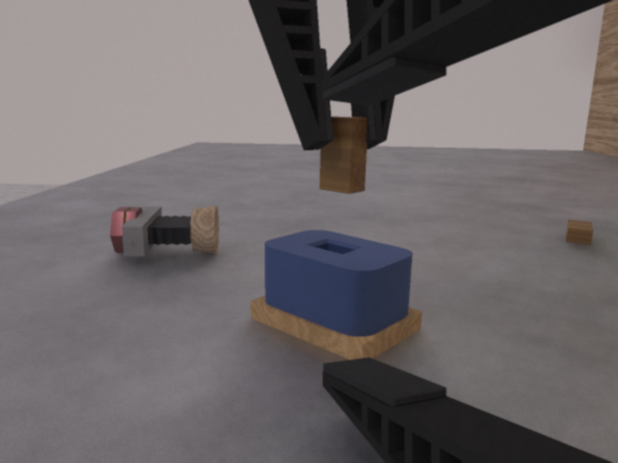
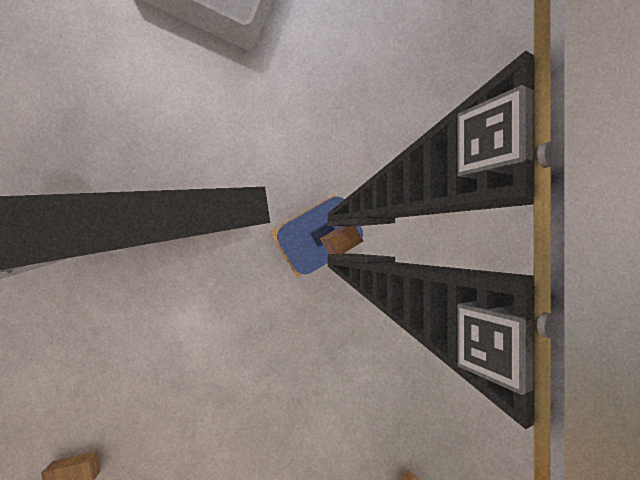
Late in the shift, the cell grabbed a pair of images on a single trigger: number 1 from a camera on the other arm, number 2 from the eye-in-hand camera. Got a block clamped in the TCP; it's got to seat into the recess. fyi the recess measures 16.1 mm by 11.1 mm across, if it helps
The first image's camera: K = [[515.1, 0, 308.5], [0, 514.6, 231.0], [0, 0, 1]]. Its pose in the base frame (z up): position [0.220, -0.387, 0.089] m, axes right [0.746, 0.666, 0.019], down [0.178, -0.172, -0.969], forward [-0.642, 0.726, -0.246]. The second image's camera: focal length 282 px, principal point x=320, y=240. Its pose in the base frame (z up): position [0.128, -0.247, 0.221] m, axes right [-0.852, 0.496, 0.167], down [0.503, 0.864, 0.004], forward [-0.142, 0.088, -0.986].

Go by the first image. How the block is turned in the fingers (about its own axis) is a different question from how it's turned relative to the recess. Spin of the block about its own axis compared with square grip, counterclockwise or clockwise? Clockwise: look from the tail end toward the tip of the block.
counterclockwise

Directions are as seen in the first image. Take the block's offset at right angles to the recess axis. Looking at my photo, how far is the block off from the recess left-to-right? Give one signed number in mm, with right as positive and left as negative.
+2 mm

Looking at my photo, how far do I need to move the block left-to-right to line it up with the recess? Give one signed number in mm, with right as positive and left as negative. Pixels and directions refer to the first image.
-2 mm

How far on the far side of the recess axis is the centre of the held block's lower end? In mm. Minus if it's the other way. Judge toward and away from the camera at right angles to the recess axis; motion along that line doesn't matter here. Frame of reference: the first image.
3

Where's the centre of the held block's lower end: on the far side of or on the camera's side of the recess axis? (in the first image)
far side
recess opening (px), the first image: x=334, y=246
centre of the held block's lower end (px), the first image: x=341, y=190
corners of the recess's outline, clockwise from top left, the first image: x=310, y=244, x=328, y=239, x=359, y=247, x=341, y=252
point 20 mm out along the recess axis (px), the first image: x=336, y=196
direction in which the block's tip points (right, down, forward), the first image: [-0.02, 0.97, 0.24]
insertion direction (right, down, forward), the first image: [-0.02, 0.97, 0.25]
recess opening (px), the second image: x=324, y=235
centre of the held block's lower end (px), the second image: x=334, y=239
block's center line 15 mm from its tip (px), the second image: x=340, y=239
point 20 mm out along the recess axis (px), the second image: x=330, y=234
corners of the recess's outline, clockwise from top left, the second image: x=310, y=233, x=330, y=222, x=338, y=236, x=318, y=248
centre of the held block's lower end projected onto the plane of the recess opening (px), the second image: x=327, y=239
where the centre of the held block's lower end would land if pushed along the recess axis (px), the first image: x=340, y=244
